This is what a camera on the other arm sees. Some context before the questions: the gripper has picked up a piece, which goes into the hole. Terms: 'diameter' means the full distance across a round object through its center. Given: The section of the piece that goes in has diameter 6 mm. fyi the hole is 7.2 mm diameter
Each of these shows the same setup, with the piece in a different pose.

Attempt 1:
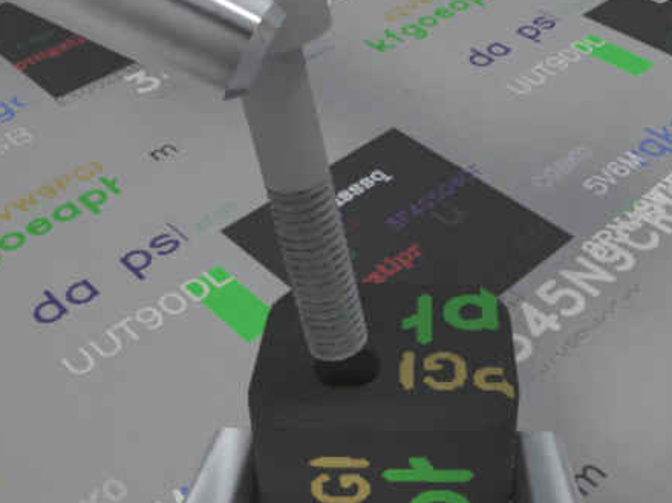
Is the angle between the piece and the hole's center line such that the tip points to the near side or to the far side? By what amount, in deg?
2 degrees to the near side

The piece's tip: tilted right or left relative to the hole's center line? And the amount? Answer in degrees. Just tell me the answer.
9 degrees right

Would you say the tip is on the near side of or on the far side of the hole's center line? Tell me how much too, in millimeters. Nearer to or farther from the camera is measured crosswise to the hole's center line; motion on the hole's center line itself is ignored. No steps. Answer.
3.5 mm to the near side

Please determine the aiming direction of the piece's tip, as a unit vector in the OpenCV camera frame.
[0.14, 0.84, 0.52]

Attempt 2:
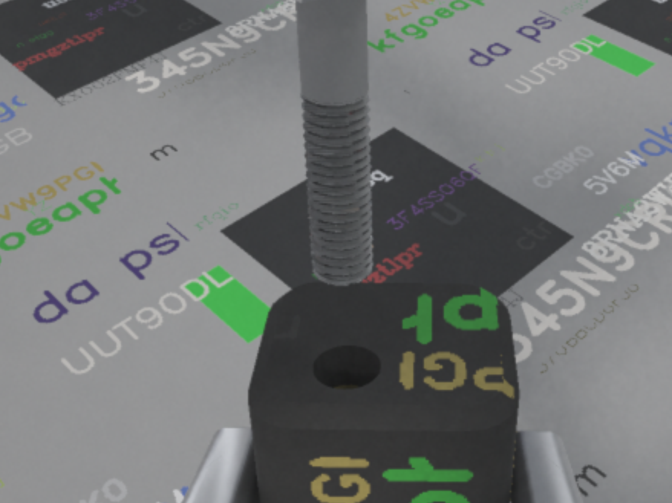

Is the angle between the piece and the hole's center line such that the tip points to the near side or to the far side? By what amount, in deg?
0 degrees

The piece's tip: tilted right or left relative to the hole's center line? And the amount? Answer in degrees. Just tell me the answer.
0 degrees

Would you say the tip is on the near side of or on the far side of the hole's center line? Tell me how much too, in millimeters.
0.0 mm

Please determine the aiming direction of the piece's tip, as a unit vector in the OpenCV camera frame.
[-0.02, 0.85, 0.53]

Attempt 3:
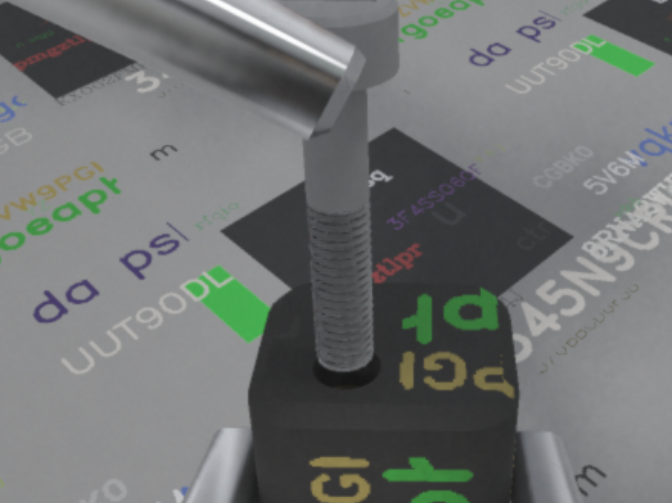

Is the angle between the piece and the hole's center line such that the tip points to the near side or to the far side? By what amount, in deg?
0 degrees

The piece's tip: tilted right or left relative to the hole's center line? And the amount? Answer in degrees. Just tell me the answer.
0 degrees

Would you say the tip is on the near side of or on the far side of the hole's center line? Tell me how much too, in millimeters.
0.2 mm to the near side

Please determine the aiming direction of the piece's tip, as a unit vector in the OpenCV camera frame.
[-0.02, 0.85, 0.53]

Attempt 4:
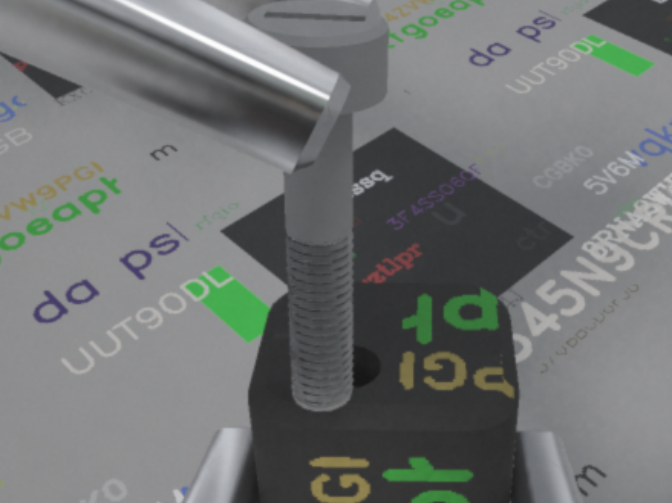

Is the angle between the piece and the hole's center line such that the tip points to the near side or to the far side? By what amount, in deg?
2 degrees to the near side

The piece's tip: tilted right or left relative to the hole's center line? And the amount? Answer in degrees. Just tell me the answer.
2 degrees left

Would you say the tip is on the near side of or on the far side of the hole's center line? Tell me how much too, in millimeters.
5.8 mm to the near side

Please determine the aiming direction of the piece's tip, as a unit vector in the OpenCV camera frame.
[-0.05, 0.86, 0.50]

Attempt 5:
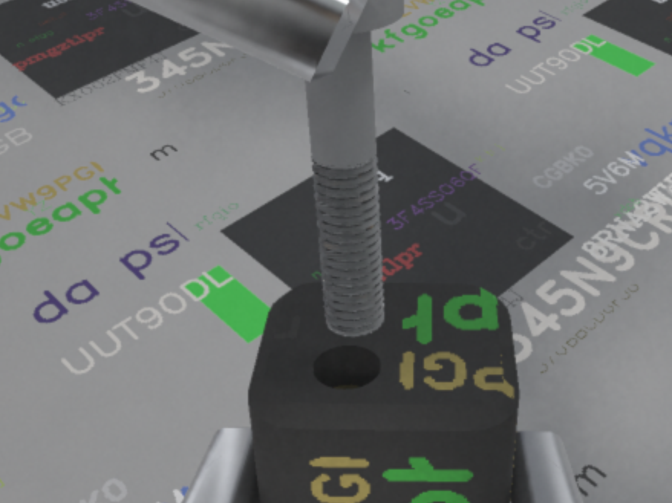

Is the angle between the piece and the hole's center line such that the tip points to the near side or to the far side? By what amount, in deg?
0 degrees

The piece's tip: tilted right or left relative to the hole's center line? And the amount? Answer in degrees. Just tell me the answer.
1 degree right

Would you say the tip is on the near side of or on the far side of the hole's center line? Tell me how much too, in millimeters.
0.7 mm to the near side

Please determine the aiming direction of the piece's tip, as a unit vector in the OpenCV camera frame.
[0.01, 0.85, 0.53]

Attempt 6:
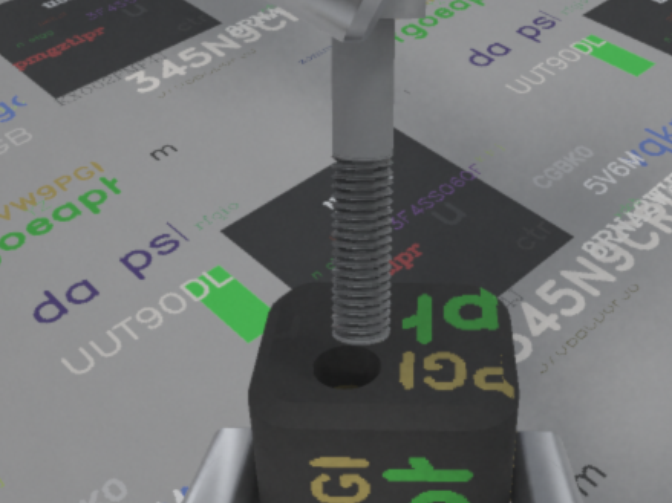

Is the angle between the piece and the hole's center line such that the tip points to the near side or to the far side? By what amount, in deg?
16 degrees to the near side

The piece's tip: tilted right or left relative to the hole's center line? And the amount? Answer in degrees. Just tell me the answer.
2 degrees left

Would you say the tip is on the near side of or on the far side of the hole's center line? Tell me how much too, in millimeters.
0.8 mm to the near side

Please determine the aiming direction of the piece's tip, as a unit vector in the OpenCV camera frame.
[-0.03, 0.96, 0.28]

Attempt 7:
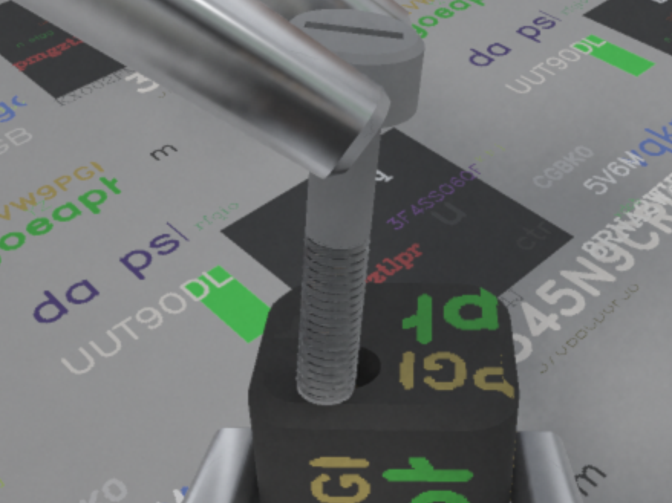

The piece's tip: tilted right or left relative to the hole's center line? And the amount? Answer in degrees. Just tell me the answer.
6 degrees left

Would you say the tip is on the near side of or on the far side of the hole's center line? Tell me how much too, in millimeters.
3.4 mm to the near side

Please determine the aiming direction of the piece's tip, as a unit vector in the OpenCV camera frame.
[-0.12, 0.84, 0.53]

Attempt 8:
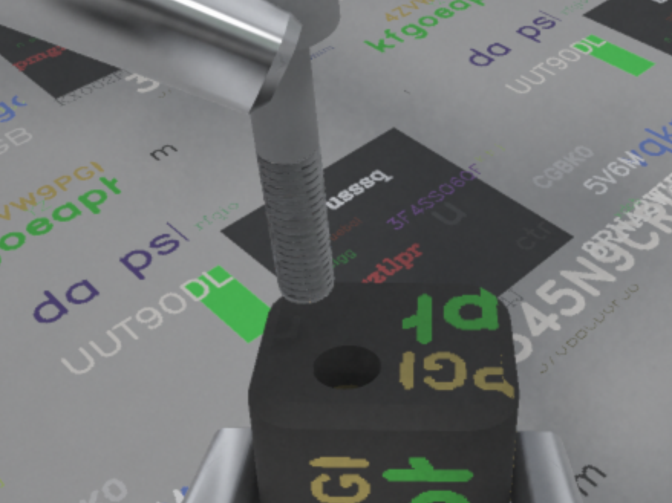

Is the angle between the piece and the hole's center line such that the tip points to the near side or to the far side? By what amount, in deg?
11 degrees to the far side

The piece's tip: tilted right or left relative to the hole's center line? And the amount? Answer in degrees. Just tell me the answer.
2 degrees right

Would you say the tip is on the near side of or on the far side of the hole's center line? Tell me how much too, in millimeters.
5.9 mm to the far side

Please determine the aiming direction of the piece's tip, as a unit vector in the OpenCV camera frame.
[0.00, 0.72, 0.69]
